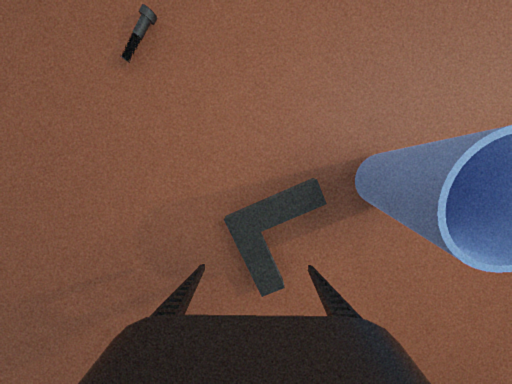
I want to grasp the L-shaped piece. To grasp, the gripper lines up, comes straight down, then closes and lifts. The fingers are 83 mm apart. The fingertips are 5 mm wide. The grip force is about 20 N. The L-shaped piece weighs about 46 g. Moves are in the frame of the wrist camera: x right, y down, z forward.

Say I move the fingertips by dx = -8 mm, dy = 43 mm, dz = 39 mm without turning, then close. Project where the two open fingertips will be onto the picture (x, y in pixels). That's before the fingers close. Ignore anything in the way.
(206, 294) and (289, 295)

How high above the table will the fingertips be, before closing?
10 mm

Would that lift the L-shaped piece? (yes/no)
no

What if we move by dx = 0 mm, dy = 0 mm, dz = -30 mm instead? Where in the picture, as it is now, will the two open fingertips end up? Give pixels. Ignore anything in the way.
(192, 284) and (319, 285)

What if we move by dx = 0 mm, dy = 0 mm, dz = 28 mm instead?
(212, 255) and (300, 256)

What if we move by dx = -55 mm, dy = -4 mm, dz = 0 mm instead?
(136, 262) and (239, 262)

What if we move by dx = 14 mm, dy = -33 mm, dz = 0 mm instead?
(221, 225) and (324, 226)

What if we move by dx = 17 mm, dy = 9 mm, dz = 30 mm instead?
(230, 265) and (317, 265)

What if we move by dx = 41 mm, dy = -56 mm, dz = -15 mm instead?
(256, 197) and (369, 198)
